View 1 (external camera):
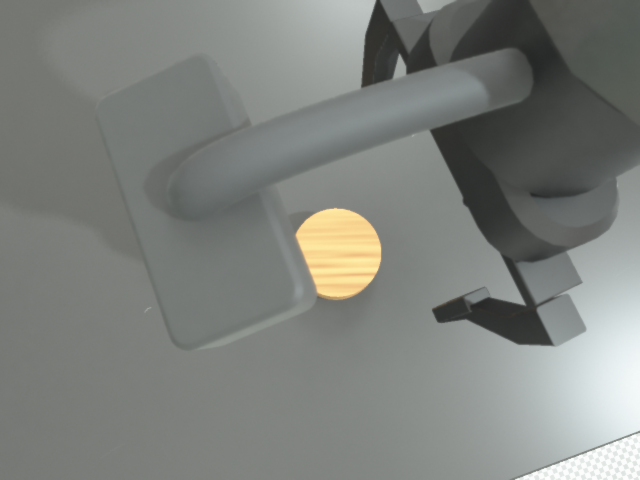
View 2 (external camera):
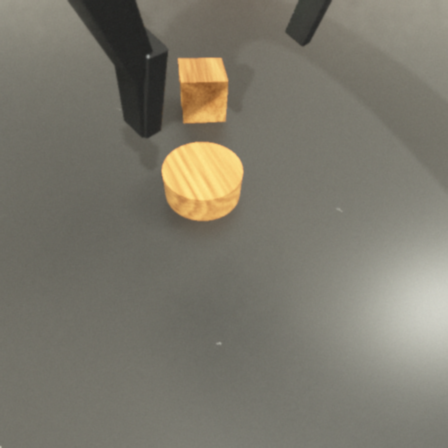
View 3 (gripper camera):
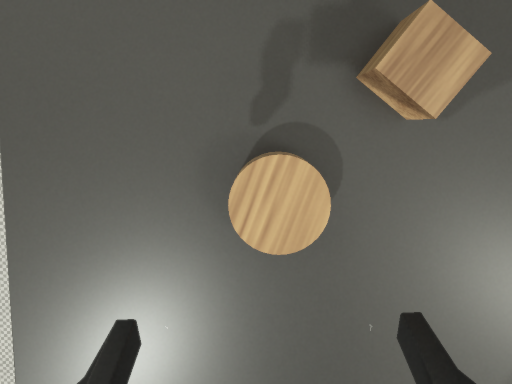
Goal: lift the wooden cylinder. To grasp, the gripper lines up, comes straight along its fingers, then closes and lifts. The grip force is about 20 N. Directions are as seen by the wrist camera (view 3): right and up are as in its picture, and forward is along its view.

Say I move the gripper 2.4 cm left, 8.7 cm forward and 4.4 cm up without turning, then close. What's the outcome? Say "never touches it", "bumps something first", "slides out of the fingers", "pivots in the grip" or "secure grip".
bumps something first
